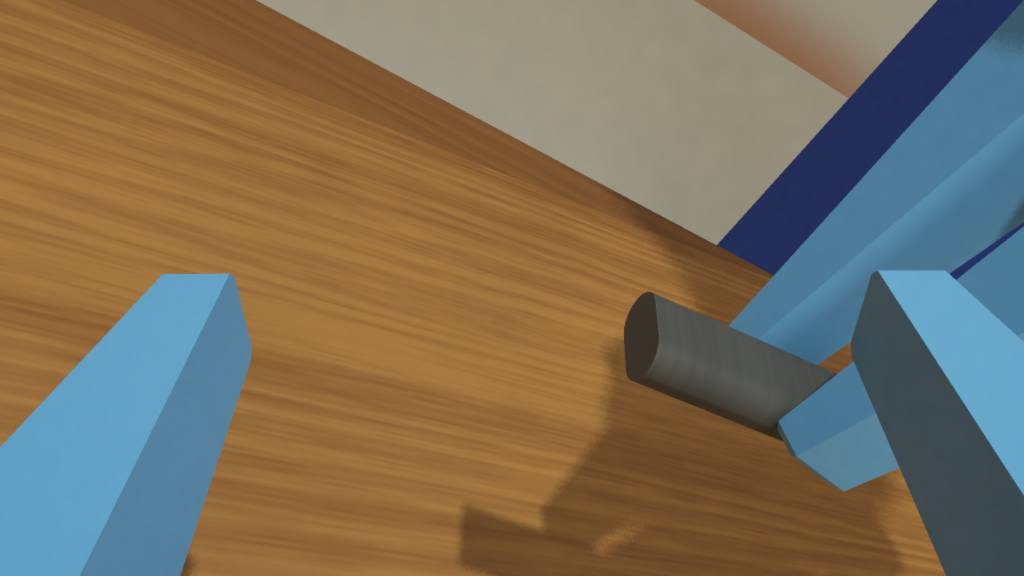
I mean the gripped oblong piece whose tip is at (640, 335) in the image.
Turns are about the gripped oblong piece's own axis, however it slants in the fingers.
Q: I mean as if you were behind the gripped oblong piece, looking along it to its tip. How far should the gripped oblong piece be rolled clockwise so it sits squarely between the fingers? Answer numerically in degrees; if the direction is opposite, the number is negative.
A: +11

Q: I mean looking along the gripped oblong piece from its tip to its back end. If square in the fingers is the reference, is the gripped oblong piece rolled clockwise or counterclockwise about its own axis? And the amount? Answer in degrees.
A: clockwise, 11°
